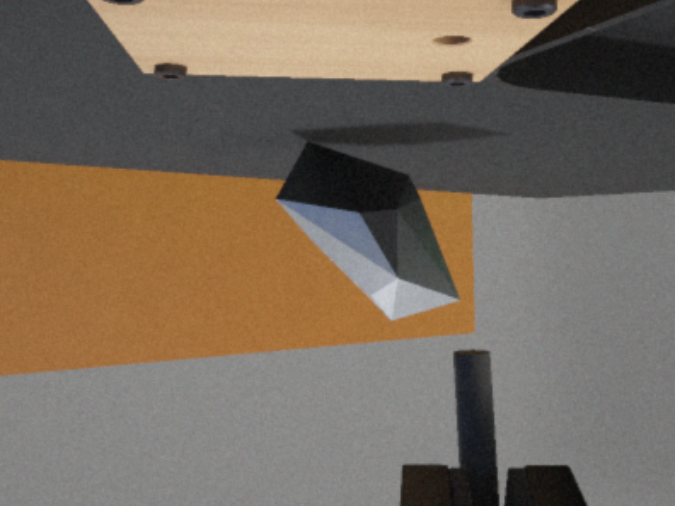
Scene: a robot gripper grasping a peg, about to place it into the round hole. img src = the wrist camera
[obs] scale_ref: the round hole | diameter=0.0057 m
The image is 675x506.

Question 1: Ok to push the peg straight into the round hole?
No. Tilt the peg's tail end 2.1° left, pivoting on its leading end. Move the peg 1.9 mm left and 3.1 mm away from the camera. Then push it straight in.
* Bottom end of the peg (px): (471, 352)
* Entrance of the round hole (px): (452, 41)
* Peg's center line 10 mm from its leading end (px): (476, 429)
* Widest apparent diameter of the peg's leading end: 37 px
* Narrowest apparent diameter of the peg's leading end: 5 px
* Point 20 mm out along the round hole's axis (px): (454, 172)
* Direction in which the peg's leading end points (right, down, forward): [-0.03, -0.98, 0.19]
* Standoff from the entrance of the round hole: 44.9 mm
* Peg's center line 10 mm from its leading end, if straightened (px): (473, 429)
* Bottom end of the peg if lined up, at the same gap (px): (457, 348)
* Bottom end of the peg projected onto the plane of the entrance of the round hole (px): (464, 35)
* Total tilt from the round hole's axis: 2.1°
